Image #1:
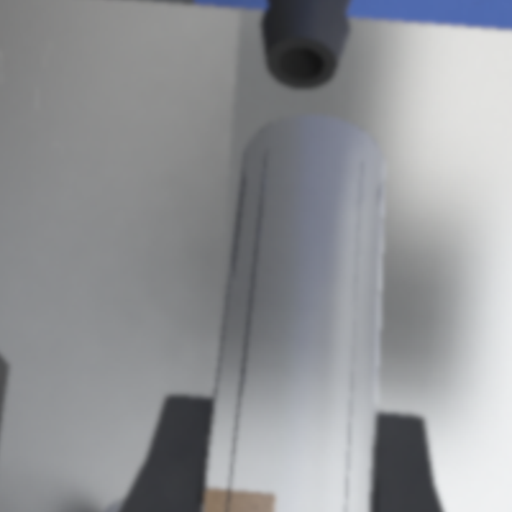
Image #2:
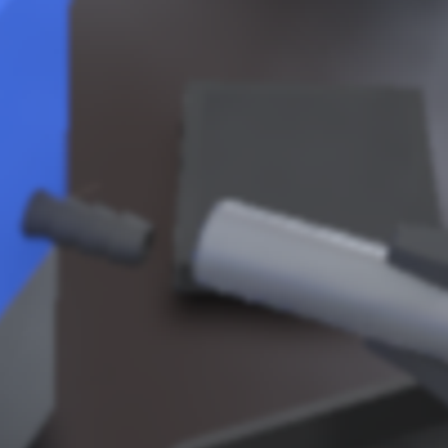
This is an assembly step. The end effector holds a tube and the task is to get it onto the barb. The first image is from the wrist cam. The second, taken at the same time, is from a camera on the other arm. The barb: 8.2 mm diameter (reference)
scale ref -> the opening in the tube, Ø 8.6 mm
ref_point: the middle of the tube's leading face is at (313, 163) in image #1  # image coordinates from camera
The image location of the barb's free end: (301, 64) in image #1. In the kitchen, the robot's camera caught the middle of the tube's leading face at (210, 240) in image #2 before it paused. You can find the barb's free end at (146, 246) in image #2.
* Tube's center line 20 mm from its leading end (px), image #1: (298, 351)
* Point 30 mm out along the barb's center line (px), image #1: (273, 346)
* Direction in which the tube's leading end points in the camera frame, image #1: [0.08, -0.81, 0.58]
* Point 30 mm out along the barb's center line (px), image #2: (340, 302)
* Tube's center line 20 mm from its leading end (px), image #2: (340, 280)
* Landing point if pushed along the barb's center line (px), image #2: (155, 225)
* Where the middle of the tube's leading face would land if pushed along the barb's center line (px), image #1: (320, 89)
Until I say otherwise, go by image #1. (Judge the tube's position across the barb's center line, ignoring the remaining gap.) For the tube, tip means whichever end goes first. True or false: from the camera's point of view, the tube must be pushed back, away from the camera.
False
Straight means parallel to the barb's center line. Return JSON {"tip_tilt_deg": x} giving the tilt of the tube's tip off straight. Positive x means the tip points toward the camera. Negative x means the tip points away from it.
{"tip_tilt_deg": -2.2}
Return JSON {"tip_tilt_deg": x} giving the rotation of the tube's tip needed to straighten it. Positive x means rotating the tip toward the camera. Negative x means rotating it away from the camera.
{"tip_tilt_deg": 2.2}
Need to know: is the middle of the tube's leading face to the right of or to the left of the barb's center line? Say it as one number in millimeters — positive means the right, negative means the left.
2
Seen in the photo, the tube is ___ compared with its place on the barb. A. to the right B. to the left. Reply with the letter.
A
